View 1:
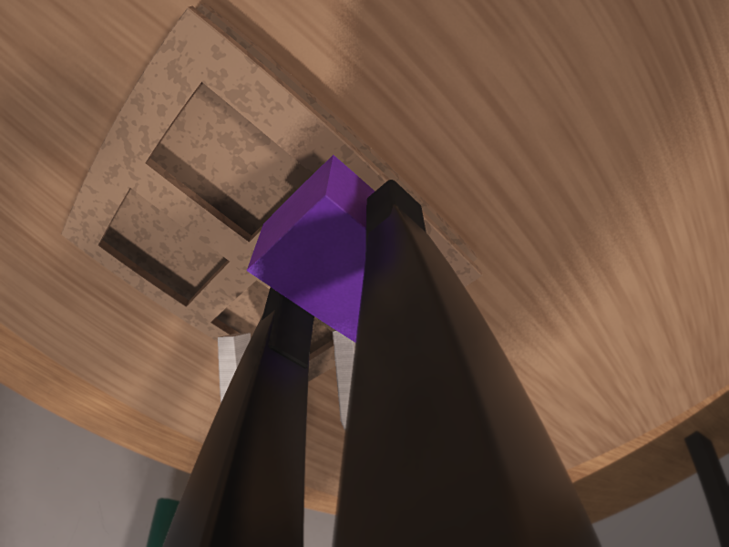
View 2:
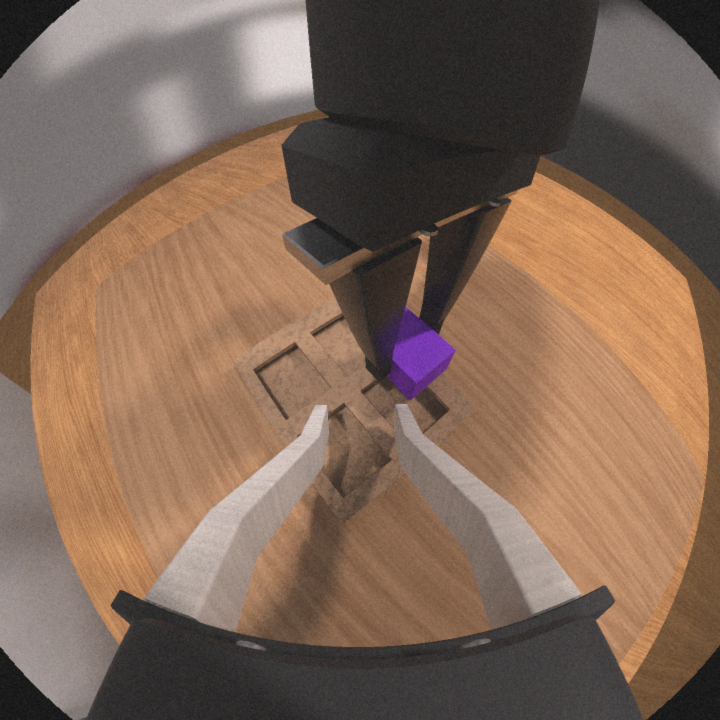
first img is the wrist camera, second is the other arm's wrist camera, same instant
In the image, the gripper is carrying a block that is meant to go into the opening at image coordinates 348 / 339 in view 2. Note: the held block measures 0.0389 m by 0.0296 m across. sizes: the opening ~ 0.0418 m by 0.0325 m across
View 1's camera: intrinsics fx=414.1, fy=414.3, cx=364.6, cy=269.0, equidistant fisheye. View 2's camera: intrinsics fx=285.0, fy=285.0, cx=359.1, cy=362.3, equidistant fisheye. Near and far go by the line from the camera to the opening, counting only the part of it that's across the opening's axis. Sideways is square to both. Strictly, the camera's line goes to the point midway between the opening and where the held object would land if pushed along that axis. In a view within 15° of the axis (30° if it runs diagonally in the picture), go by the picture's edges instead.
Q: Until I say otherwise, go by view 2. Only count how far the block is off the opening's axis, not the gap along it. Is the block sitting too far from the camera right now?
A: No
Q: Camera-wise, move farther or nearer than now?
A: Farther
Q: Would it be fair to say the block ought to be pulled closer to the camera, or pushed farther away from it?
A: pushed
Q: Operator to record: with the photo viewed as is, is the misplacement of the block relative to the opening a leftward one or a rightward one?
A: Rightward
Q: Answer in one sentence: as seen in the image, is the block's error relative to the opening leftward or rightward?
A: Its error is rightward.
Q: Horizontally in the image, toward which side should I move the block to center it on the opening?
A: The left.
